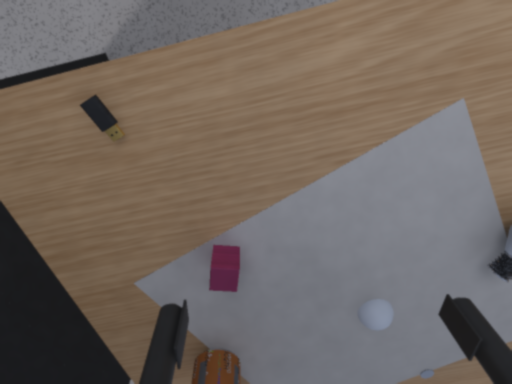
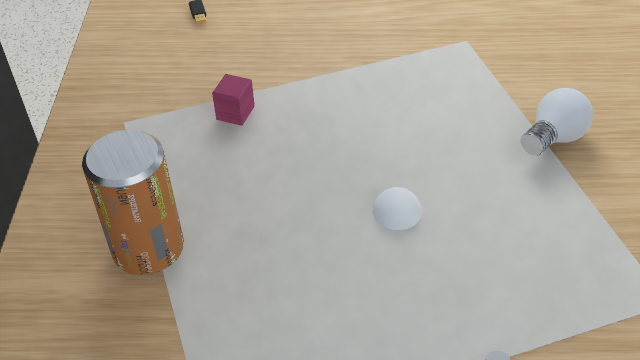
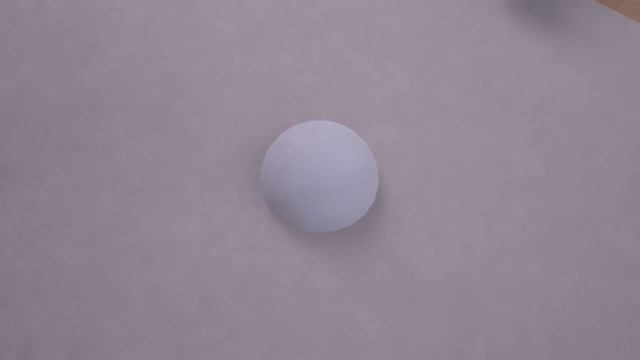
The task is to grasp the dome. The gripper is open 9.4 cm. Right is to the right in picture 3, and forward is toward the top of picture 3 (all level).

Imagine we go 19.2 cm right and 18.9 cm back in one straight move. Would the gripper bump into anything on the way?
No
